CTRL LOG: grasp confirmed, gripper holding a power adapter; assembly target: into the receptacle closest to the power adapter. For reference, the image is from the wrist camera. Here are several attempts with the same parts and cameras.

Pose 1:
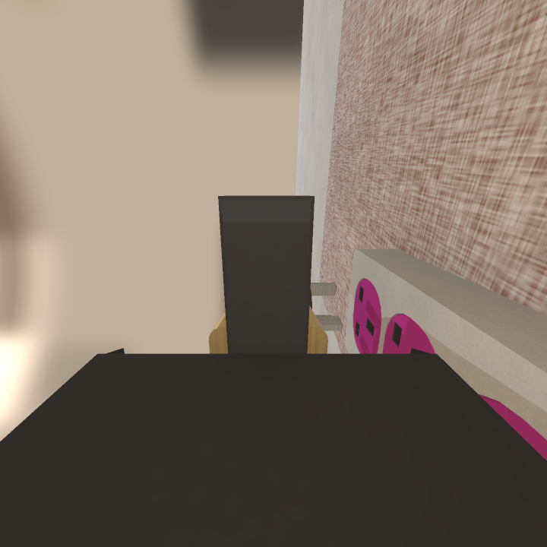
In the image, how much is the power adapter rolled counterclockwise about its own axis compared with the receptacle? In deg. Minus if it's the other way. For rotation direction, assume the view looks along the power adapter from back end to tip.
-7.5
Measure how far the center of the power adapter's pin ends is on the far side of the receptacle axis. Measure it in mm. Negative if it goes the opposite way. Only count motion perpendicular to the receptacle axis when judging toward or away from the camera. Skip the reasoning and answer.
4.8
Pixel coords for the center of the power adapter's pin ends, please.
[337, 314]

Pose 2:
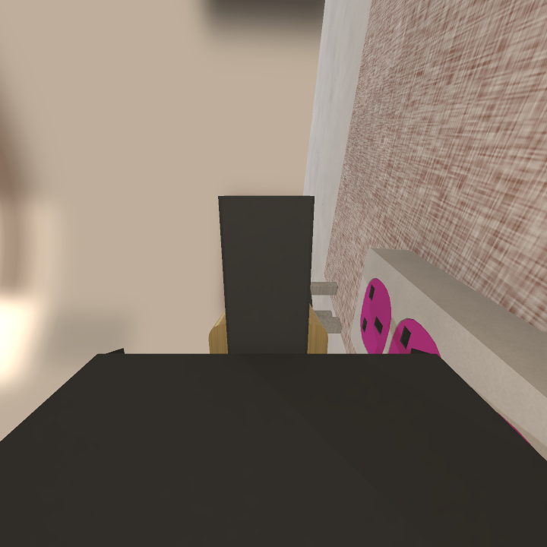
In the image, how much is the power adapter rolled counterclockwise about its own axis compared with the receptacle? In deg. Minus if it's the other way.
-13.9
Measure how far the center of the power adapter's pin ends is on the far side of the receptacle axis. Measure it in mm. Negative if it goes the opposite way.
-2.0
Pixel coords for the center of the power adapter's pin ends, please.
[337, 314]

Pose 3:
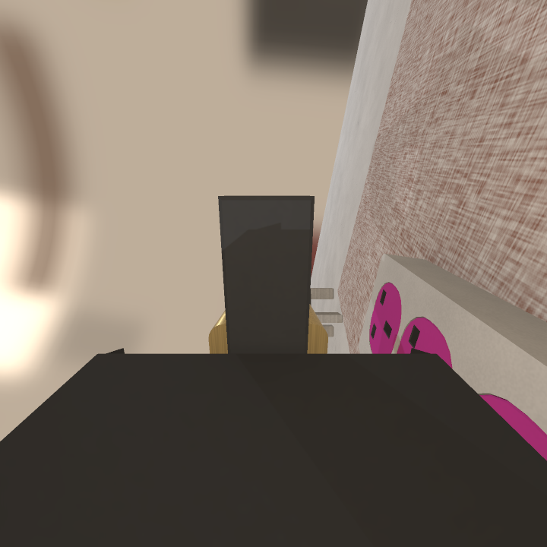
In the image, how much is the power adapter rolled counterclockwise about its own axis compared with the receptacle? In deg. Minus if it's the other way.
16.7
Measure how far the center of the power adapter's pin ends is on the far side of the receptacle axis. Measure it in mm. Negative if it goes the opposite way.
-0.1
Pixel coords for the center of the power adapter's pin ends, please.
[337, 314]

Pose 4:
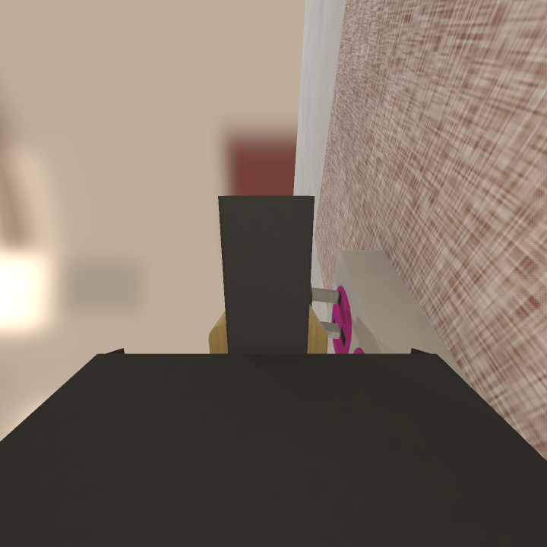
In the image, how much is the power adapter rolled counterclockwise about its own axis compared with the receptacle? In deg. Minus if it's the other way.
13.0
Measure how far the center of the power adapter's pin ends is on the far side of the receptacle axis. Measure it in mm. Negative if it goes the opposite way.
-2.0
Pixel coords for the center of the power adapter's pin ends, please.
[336, 323]

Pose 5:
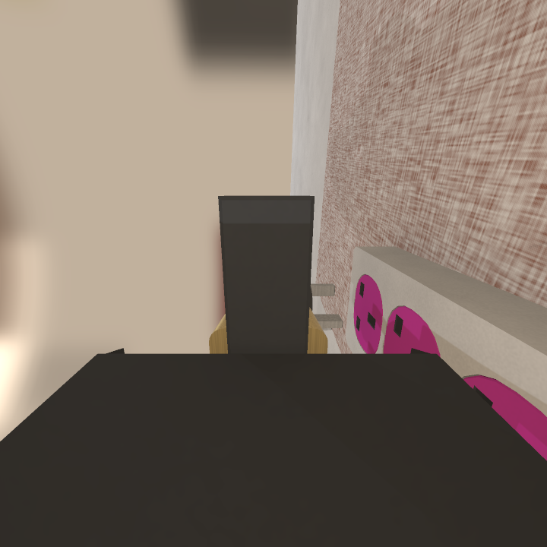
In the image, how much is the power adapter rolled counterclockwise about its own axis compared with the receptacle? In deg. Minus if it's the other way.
0.0
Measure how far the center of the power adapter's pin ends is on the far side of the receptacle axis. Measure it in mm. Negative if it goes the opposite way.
-0.1
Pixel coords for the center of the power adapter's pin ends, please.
[337, 314]

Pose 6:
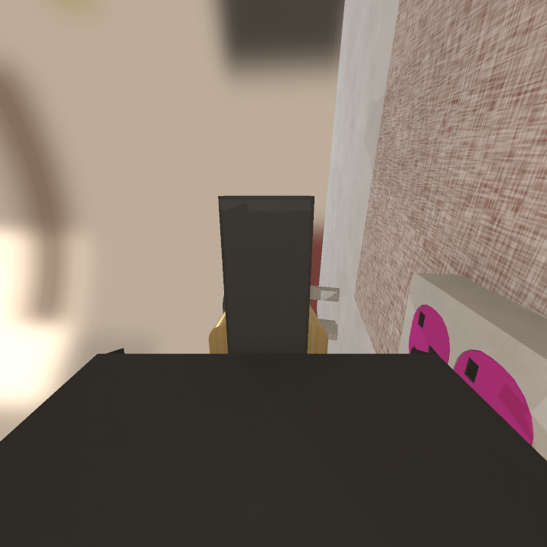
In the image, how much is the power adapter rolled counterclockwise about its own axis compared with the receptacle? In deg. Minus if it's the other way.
-10.9
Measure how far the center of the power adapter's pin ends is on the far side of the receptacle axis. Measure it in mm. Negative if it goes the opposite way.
-8.2
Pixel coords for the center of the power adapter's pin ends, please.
[337, 322]

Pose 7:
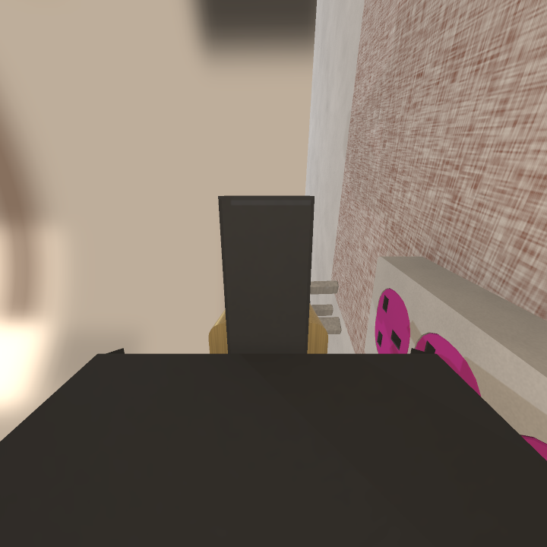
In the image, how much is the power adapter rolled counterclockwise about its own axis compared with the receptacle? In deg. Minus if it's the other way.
-28.3
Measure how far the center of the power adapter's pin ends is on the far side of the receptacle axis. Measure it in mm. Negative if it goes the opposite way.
4.7
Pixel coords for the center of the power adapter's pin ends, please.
[337, 313]

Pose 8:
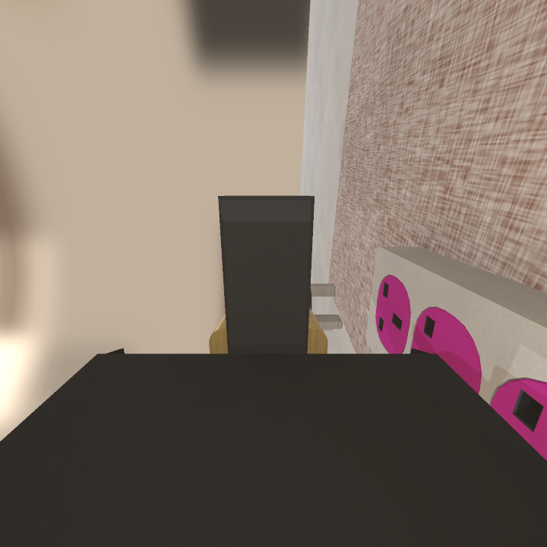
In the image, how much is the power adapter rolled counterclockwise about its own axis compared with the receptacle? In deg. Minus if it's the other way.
0.0
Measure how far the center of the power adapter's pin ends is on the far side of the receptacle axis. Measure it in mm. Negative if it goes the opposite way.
0.0
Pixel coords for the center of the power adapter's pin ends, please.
[337, 315]
